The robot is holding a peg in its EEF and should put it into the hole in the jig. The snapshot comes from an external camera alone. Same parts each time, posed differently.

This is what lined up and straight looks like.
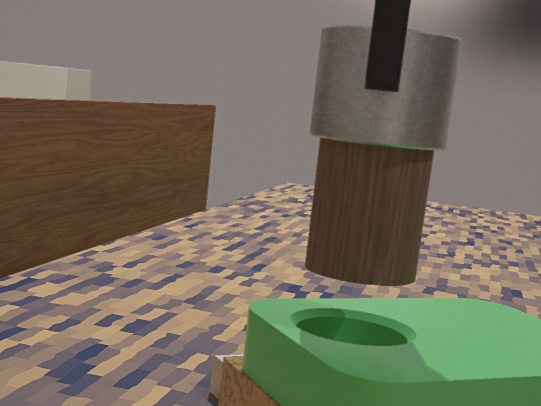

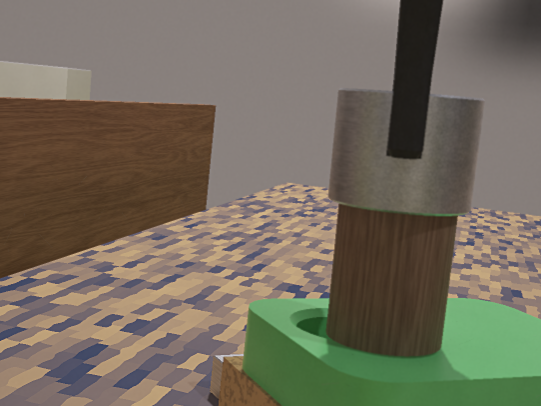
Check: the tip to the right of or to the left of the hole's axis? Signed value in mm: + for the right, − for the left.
8
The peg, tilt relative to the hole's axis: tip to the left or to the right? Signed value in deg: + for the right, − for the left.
1
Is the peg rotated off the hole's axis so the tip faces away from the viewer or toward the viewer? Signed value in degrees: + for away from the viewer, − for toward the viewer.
0
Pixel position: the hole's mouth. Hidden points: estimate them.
(352, 325)
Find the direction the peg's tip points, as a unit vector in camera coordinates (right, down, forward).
[-0.08, 0.98, 0.17]
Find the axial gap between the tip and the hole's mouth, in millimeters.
1
